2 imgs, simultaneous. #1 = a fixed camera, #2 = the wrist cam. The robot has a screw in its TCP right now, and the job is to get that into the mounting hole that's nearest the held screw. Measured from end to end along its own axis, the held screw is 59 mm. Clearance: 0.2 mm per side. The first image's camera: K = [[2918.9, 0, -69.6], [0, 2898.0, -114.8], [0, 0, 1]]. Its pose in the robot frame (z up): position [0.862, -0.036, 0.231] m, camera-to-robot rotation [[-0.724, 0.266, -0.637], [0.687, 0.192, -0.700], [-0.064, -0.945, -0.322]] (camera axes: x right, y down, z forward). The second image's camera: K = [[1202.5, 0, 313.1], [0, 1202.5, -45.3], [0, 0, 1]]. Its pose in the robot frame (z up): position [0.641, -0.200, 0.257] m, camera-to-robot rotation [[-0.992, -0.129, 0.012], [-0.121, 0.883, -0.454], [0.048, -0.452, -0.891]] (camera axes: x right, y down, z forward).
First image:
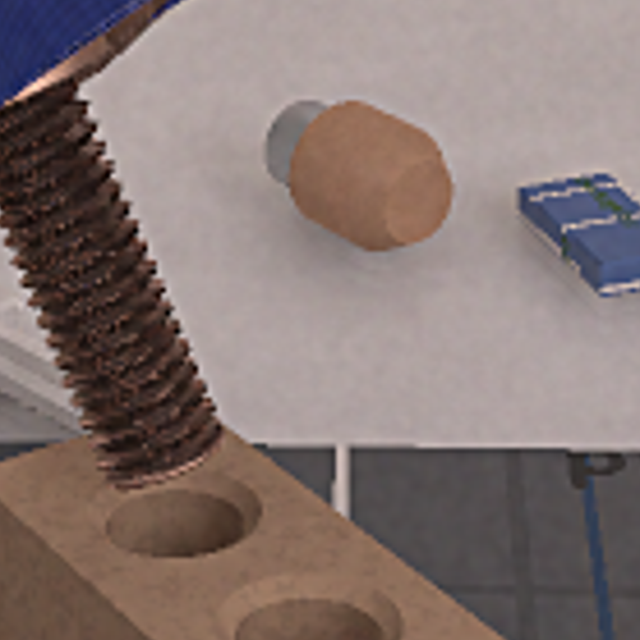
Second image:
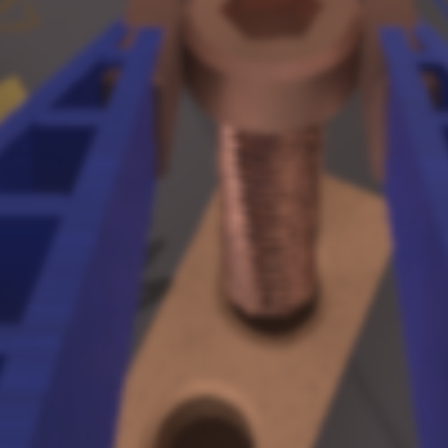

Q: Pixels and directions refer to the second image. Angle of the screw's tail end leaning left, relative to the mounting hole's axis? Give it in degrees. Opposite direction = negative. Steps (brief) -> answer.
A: Tip at (269, 276)
50 mm back along its center line: (271, 57)
If it were straight, that would be at (275, 193)
The difference has a component of 5.7 px left
At about 7.47 px/mm, that's 5.7 / 7.47 = 0.8 mm
Its tail end leans asin(0.8 / 50) = 1° that way, so its tip points right
Final answer: 1

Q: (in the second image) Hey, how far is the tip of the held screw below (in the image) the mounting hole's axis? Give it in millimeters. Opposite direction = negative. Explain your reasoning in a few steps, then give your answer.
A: Tip at (269, 276), mounting hole at (275, 285)
Gap along the axis ≈ 7.1 mm
Pushed straight in, it lands at (268, 285)
Its miss has a component of 0.3 px toward the top of the picture
Scale that way ≈ 5.95 px/mm
Offset = 0.3 / 5.95 = 0.1 mm
Final answer: -0.1

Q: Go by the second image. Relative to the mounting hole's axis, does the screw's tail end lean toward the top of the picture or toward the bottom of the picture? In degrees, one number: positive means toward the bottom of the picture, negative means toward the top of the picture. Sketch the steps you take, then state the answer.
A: Tip at (269, 276)
50 mm back along its center line: (271, 57)
If it were straight, that would be at (275, 193)
The difference has a component of 145.6 px toward the top of the picture
At about 7.13 px/mm, that's 145.6 / 7.13 = 20.4 mm
Its tail end leans asin(20.4 / 50) = 24° that way, so its tip points toward the bottom of the picture
Final answer: -24
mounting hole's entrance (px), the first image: (174, 511)
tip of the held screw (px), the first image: (166, 462)
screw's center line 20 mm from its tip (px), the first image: (101, 306)
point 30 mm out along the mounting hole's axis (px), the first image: (164, 283)
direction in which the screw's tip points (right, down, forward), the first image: [0.38, 0.92, 0.05]
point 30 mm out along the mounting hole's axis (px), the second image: (278, 243)
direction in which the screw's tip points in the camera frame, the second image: [-0.03, 0.78, 0.63]
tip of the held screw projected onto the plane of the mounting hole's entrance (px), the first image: (169, 514)
